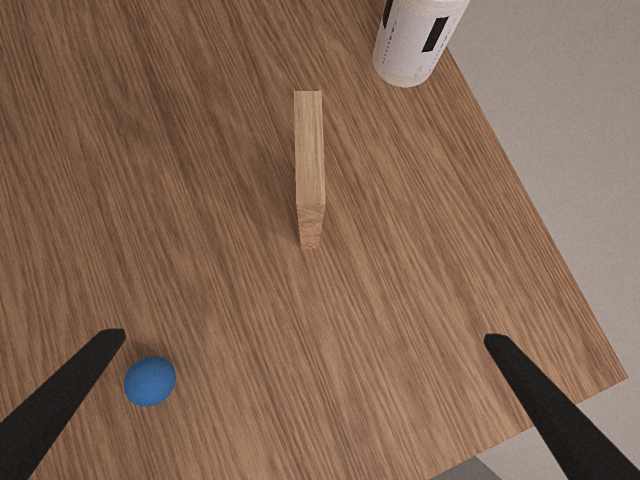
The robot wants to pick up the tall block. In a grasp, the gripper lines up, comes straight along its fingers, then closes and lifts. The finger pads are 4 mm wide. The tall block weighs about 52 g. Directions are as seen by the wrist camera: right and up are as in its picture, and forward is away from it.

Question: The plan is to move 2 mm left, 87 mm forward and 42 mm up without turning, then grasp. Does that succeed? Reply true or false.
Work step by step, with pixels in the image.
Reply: Open fingertips: (215, 206) and (402, 211)
Their height above the table: 94 mm
Way in: clear.
The fingers overlap it by 13 mm from their tips.
Width at the pads: 12 mm
Once gripped, the pads press on it head-on.
Weight: about 52 g
Center of mass: (308, 189)
The pads can hold that.
Answer: true
